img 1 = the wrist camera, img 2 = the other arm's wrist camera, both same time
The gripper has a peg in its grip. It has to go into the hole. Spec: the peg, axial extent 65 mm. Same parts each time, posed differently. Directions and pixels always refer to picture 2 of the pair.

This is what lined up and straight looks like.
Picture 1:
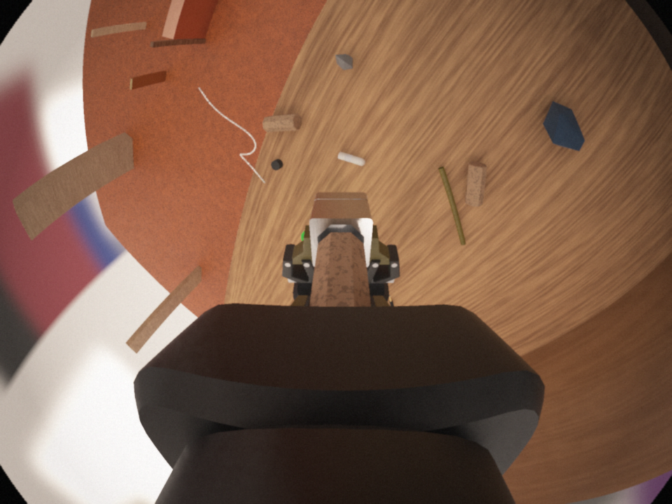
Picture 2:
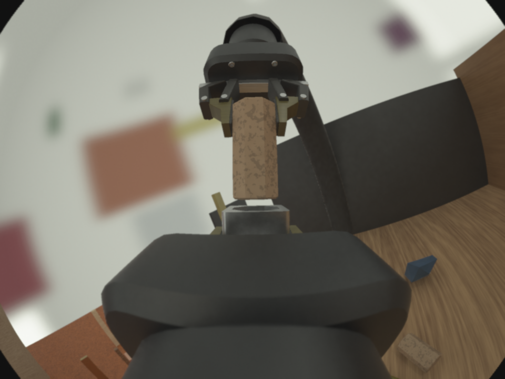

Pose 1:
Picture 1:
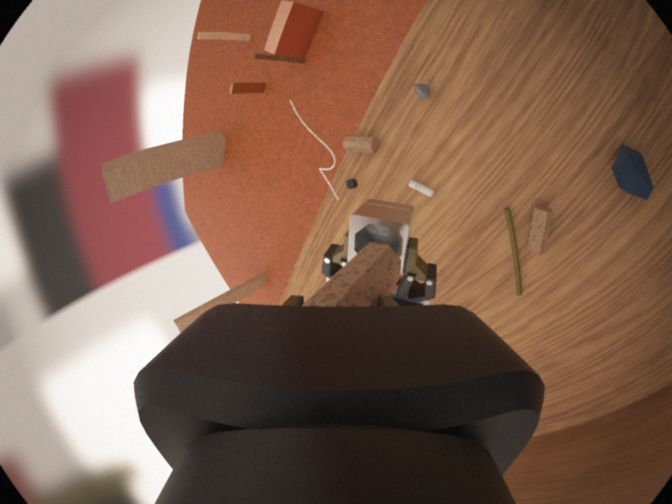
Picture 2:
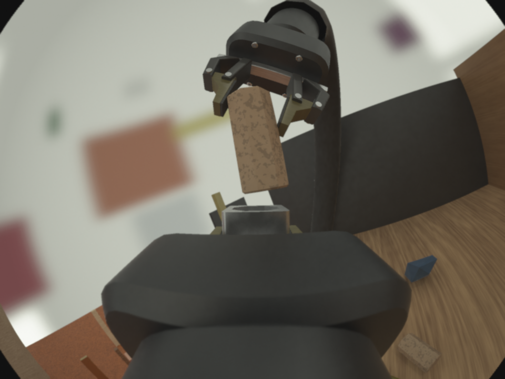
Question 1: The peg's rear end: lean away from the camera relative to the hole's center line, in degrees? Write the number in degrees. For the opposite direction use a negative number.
-1

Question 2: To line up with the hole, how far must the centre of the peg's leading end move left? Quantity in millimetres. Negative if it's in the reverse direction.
6
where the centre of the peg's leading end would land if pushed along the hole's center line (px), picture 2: [265, 208]
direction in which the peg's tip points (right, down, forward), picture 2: [0.17, 0.98, 0.02]

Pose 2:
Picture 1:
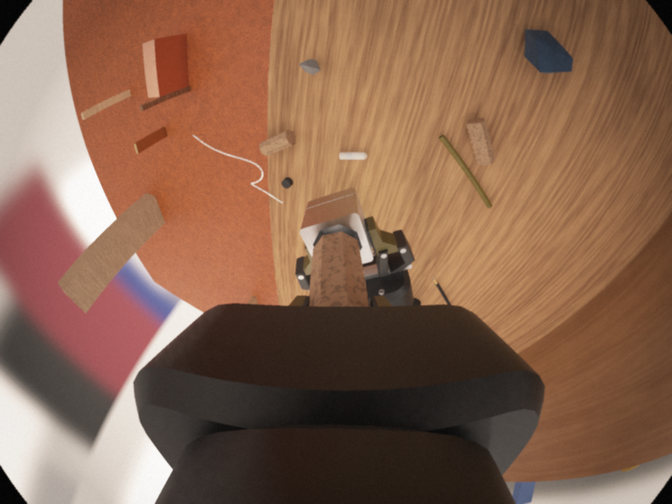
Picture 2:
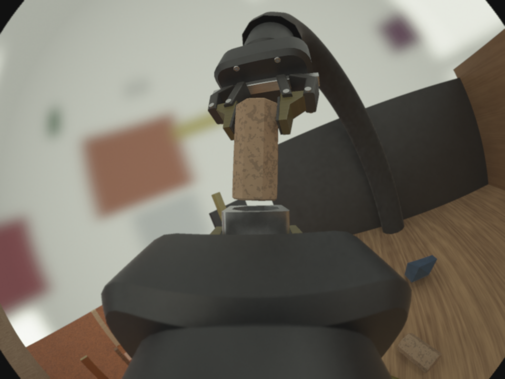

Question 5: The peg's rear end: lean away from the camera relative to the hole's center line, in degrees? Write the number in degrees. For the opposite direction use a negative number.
0

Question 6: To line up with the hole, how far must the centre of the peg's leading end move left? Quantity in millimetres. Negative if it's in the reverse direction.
0
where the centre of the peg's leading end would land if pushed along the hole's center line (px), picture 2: [255, 208]
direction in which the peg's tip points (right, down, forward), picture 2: [-0.03, 1.00, 0.02]

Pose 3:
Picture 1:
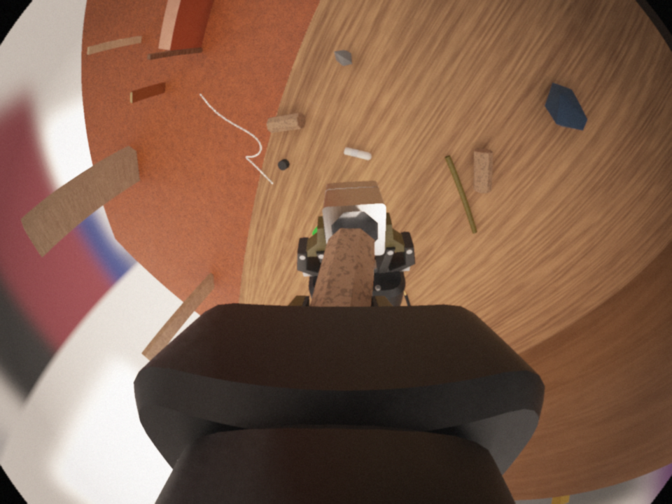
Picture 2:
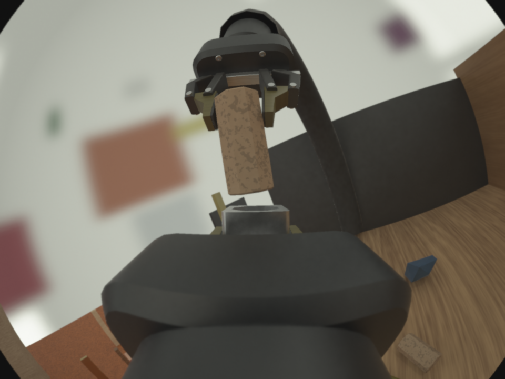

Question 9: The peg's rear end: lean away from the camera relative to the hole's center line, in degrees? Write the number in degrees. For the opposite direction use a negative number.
-5

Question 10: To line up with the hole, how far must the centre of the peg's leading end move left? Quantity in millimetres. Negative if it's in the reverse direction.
-3
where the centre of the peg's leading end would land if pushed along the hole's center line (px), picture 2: [251, 208]
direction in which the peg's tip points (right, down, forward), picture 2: [0.15, 0.98, 0.10]
